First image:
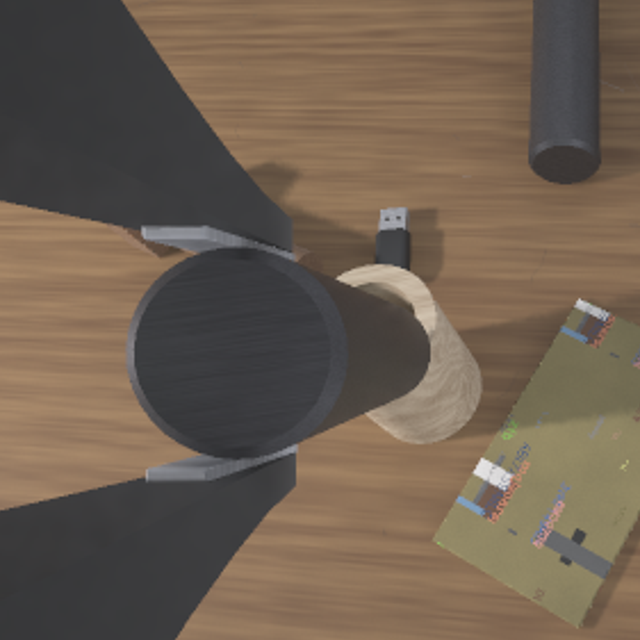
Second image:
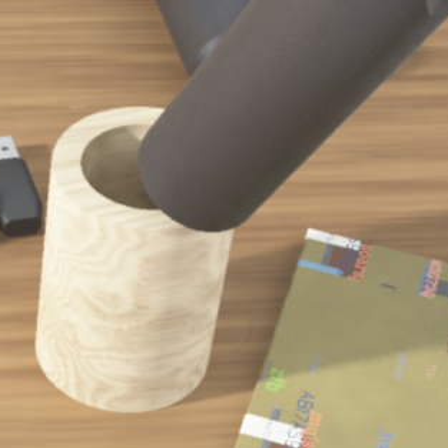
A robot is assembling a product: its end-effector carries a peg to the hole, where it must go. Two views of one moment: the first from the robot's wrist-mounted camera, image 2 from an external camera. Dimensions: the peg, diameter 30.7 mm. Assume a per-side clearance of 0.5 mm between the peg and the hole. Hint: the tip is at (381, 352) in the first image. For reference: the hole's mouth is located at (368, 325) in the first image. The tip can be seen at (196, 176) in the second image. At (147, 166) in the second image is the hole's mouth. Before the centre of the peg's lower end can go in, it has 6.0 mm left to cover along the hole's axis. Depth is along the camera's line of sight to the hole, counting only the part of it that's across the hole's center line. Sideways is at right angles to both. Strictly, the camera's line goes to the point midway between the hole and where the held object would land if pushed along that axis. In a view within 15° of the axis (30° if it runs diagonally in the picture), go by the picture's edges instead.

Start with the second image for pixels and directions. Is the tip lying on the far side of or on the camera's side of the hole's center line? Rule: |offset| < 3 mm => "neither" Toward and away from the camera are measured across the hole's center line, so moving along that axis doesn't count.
camera's side

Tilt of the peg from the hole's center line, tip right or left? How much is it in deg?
left, 19 deg

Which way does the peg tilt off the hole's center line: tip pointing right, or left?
left

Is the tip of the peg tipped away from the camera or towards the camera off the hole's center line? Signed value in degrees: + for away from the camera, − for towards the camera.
18

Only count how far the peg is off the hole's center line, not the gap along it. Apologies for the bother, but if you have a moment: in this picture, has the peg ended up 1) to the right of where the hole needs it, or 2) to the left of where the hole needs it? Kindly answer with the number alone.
1

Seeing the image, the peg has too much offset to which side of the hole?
The right

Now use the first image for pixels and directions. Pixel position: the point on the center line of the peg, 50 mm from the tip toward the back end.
(347, 352)

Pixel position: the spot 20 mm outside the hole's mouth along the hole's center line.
(342, 298)

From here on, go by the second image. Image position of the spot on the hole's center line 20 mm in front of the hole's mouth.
(156, 98)

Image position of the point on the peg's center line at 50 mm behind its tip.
(297, 63)

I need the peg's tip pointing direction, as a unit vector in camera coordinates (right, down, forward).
[-0.29, 0.36, 0.89]

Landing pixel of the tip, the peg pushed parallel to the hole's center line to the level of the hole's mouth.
(192, 196)

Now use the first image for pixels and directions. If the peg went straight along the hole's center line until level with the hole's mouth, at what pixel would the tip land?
(388, 359)

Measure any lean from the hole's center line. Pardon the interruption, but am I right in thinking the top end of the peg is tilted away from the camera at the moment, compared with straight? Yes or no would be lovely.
No
